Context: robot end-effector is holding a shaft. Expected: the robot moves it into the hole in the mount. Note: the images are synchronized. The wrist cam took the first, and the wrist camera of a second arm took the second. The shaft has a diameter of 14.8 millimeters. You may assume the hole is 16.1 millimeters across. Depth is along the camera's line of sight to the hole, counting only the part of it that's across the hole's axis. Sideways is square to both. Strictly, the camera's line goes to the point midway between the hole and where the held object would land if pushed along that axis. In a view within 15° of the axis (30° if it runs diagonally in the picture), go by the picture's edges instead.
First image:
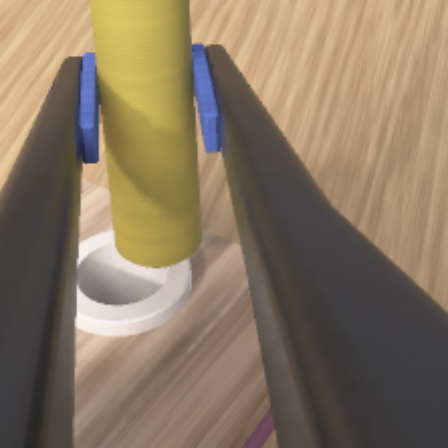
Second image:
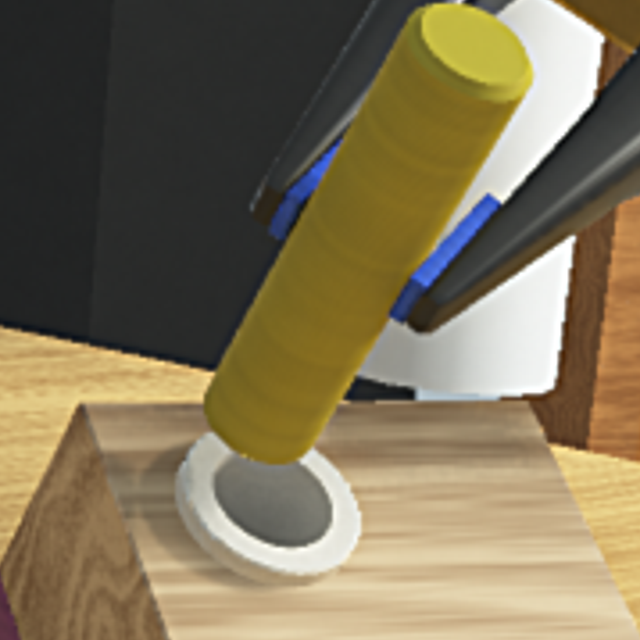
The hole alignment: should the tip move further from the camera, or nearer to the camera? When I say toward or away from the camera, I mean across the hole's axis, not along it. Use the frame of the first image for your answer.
Further
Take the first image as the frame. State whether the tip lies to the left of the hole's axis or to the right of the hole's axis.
Right
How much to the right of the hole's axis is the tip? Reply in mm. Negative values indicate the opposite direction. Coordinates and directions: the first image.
7
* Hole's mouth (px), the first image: [122, 271]
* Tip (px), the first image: [159, 242]
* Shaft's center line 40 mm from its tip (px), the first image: [141, 27]
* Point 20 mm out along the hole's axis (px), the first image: [112, 173]
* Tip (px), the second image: [255, 424]
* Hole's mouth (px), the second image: [272, 496]
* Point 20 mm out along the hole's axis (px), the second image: [337, 390]
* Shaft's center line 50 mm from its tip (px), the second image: [428, 124]
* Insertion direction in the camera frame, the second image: [-0.31, 0.58, 0.75]
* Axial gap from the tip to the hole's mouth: 7 mm
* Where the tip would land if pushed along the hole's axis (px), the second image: [235, 458]
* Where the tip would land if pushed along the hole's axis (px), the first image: [161, 274]
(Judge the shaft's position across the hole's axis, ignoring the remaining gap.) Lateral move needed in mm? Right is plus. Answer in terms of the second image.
6 mm
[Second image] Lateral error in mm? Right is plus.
-6 mm
